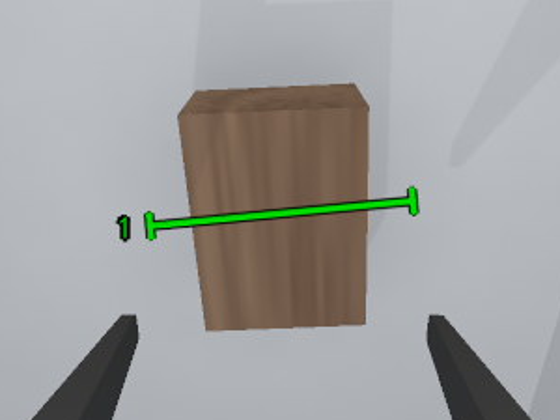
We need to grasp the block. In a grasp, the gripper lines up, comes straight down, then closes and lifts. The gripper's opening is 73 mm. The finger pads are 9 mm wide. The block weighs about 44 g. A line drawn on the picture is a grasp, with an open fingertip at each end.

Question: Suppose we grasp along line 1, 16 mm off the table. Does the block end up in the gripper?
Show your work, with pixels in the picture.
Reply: Open fingertips: (150, 225) and (412, 201)
Way in: clear.
The fingers overlap it by 9 mm from their tips.
Width at the pads: 45 mm
Once gripped, the pads press on it head-on.
Weight: about 44 g
Center of mass: (280, 207), 1 mm horizontally from the middle of where it's gripped
The pads can hold that.
Answer: Yes
